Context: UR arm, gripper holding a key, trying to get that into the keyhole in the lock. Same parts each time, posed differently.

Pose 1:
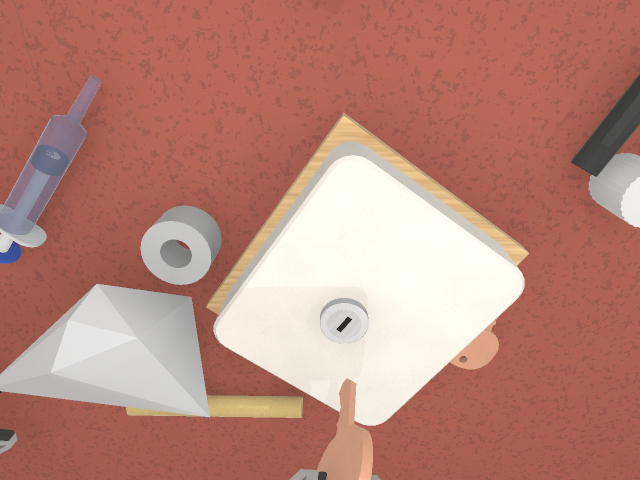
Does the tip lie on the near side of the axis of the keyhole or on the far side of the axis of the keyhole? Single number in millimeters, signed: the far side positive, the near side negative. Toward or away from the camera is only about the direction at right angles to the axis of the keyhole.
-2.1

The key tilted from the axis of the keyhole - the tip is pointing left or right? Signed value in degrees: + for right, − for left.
4

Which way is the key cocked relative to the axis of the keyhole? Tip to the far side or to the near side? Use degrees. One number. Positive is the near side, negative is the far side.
5

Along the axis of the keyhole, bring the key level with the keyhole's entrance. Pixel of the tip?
(346, 319)

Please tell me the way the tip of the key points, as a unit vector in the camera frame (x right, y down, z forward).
[0.11, -0.50, 0.86]

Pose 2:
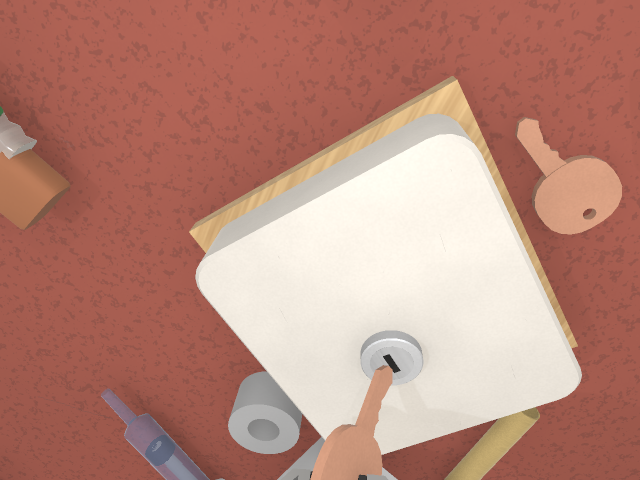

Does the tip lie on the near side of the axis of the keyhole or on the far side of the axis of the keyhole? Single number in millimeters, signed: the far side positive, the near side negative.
-2.6

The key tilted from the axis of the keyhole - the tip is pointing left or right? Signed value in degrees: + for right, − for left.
22

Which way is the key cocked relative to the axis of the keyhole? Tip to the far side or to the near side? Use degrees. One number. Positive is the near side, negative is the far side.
23

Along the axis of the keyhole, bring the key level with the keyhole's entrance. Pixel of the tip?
(387, 357)

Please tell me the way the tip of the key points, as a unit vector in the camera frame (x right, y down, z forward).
[0.40, -0.74, 0.54]

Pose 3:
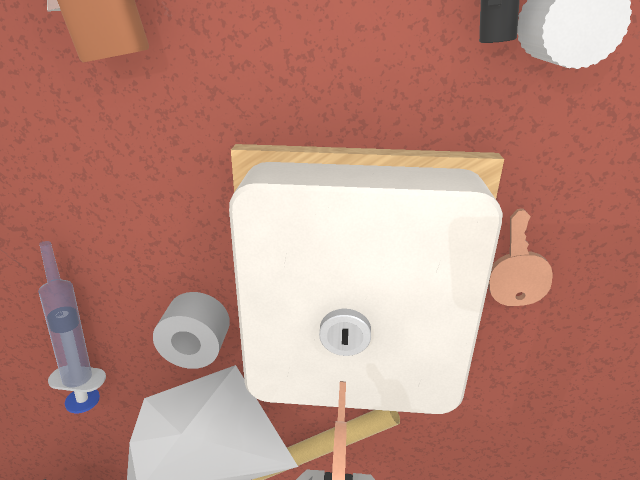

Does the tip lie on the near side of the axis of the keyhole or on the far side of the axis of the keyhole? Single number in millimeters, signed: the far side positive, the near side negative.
0.0

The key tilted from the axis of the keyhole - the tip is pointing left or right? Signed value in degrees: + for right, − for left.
0

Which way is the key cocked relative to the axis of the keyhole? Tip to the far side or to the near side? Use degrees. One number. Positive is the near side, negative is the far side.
0

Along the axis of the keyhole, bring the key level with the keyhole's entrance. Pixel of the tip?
(345, 336)

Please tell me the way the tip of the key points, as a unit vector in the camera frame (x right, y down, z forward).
[0.08, -0.46, 0.88]

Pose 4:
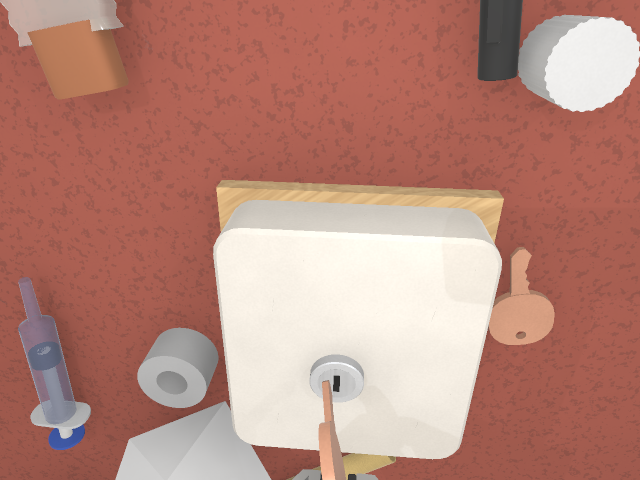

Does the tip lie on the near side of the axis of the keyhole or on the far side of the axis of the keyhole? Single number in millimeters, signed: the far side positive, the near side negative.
-9.2

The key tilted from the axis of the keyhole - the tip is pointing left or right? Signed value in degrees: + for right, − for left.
-8

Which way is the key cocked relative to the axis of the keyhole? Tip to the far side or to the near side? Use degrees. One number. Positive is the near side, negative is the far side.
0

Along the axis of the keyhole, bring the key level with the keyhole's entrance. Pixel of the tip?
(328, 362)

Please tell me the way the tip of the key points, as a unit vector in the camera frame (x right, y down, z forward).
[-0.05, -0.47, 0.88]

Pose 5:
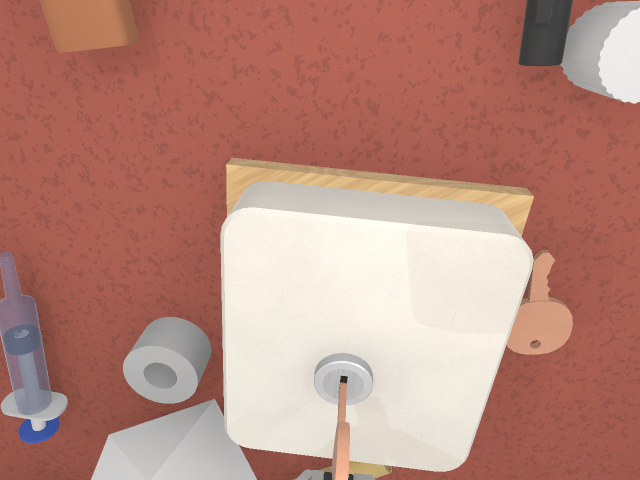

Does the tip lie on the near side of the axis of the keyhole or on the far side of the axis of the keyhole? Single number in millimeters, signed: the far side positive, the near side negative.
0.0

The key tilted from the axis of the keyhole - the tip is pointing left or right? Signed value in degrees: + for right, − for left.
0

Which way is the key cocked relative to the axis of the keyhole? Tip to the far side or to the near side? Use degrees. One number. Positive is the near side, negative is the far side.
0

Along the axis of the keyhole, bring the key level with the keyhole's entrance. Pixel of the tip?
(342, 384)

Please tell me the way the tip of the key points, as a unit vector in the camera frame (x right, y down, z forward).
[0.08, -0.45, 0.89]
